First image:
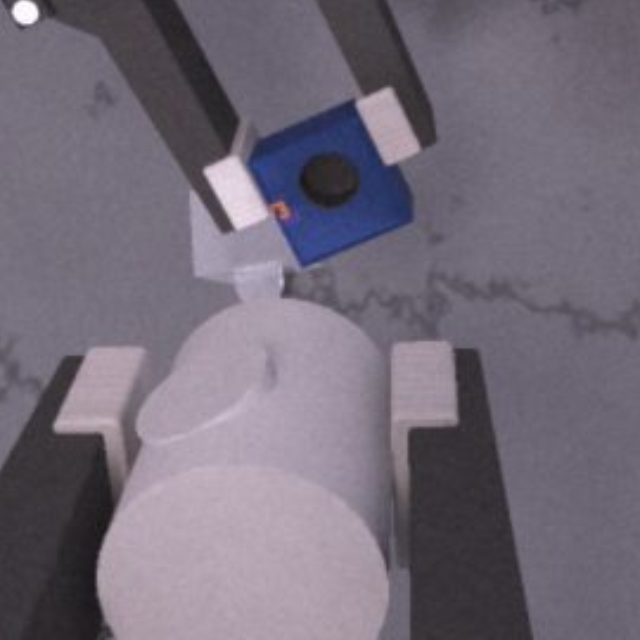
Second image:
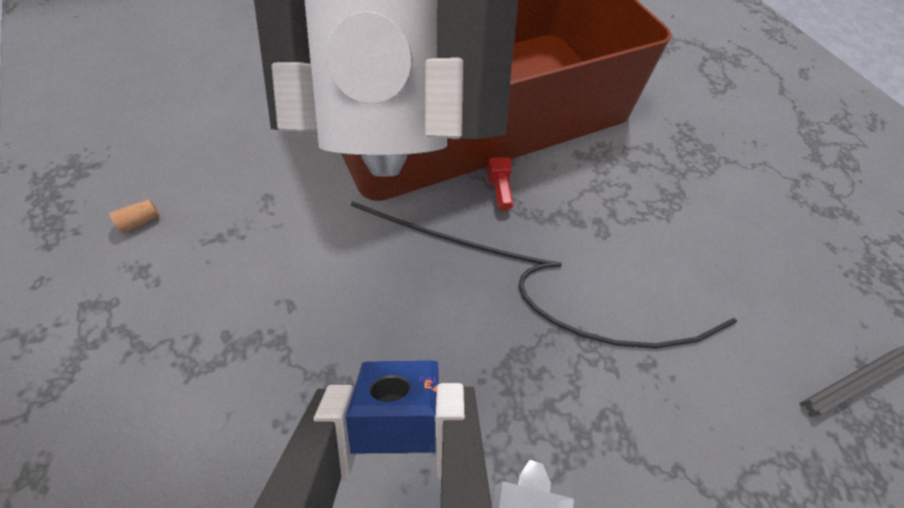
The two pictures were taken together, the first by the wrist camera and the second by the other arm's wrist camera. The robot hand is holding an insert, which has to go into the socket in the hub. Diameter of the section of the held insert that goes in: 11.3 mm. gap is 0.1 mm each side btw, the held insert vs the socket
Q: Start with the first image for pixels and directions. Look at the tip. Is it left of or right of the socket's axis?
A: left
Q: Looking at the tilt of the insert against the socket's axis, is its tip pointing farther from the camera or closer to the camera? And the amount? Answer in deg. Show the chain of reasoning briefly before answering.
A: If it were straight, the insert would be seen about 32° from end-on
It's seen about 33° from end-on
Its rear end leans 33 - 32 = 1° farther from the camera, so its tip points closer to the camera
Final answer: closer, 1°
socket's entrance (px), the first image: (329, 181)
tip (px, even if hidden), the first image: (287, 370)
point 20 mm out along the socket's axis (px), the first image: (322, 222)
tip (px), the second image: (385, 173)
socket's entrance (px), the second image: (390, 388)
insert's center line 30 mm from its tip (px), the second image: (379, 42)
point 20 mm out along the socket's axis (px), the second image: (385, 331)
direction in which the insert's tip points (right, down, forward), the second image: [-0.01, 0.93, 0.36]
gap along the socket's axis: 64.8 mm
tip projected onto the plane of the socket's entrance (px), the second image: (400, 383)
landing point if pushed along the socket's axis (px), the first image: (321, 196)
